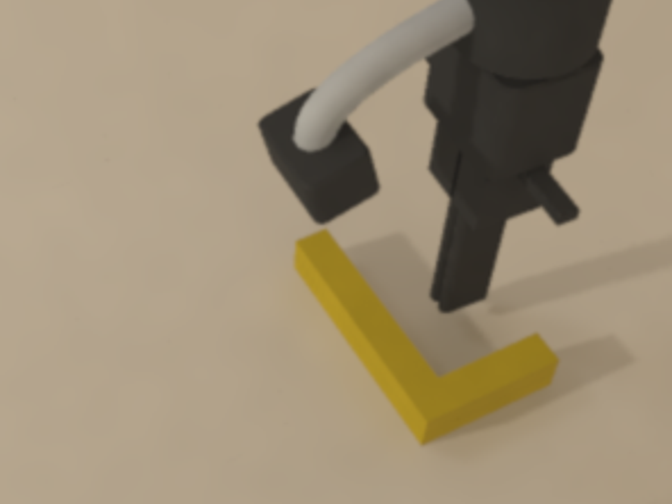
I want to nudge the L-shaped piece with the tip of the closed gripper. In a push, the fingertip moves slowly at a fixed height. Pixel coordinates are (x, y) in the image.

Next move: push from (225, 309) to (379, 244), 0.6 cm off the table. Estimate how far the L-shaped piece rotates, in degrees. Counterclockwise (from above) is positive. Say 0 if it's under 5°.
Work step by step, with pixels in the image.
In the image, it goes mostly right.
The center of mass is at (410, 347). Projected to the push's height, it's at (409, 352).
The push's line passes above the center of mass.
Pushing right, above the center of mass, turns it clockwise.
Answer: -33
